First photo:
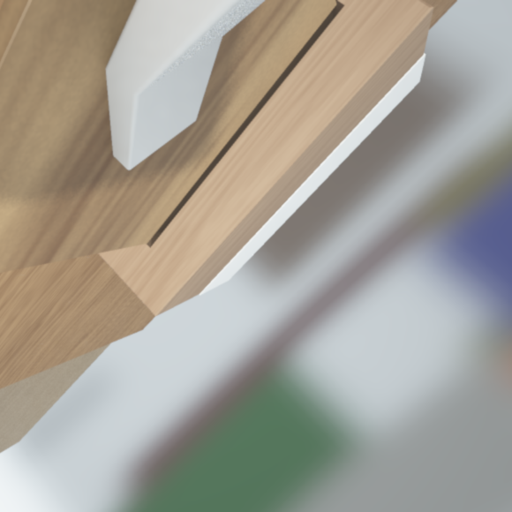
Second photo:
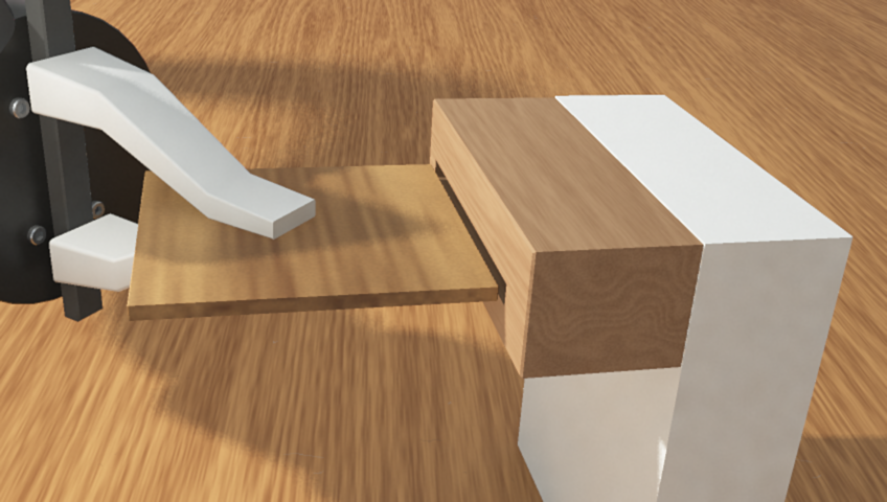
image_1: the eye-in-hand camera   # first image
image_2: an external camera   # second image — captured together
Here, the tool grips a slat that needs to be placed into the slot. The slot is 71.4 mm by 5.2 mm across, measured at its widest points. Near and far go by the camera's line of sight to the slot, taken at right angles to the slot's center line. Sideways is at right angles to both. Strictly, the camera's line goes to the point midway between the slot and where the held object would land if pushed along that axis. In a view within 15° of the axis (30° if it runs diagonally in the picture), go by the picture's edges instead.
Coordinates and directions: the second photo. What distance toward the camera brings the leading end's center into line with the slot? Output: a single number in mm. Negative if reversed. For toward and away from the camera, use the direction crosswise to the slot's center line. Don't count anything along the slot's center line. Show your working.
The second photo: leading end at (460, 224), slot at (465, 223)
The first photo: leading end at (223, 137), slot at (225, 138)
Let g be the gap along the axis, d the offset away from the second photo's camera, and s the offset downward in the second photo
s ≈ 0.1 mm
In the second photo it looks 1.3 mm out along the axis: 0.97 g + 0.24 d = 1.3
In the first photo it looks 0.0 mm across the axis (down is positive): -1.0 d + 0.09 s = 0.0
Solving: g = 1.3 mm, d = 0.0 mm
Answer: 0.0
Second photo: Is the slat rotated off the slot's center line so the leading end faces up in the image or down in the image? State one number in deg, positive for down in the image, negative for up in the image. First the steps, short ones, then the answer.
Leading end at (460, 224)
50 mm back along its center line: (245, 232)
If it were straight, that would be at (245, 232)
The difference has a component of 0.2 px up in the image
At about 4.42 px/mm, that's 0.2 / 4.42 = 0.0 mm
Its back end leans asin(0.0 / 50) = 0° that way
Answer: 0
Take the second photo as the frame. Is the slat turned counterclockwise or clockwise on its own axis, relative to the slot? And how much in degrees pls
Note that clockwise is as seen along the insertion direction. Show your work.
Across its leading end, its midline runs from (460, 230) to (461, 217)
Matched to the slot, that would run from (460, 230) to (461, 217)
So it's rolled about 0°
Answer: 0 degrees
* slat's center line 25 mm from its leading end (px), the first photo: (181, 123)
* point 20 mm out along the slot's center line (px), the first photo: (194, 127)
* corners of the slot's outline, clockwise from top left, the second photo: (435, 159), (506, 284), (504, 306), (434, 177)
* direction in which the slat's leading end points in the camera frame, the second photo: [0.98, -0.04, 0.21]
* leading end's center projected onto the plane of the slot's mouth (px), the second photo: (465, 223)
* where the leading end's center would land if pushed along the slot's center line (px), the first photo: (225, 138)
